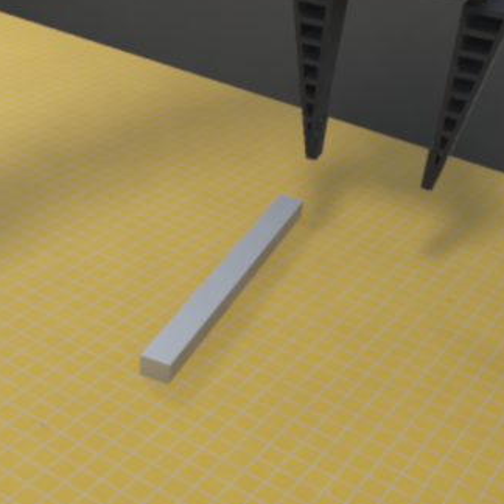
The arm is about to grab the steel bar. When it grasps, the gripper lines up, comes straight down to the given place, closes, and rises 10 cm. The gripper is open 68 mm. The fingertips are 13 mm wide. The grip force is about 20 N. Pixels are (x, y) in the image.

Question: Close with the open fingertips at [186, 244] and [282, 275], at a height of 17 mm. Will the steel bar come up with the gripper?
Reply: No
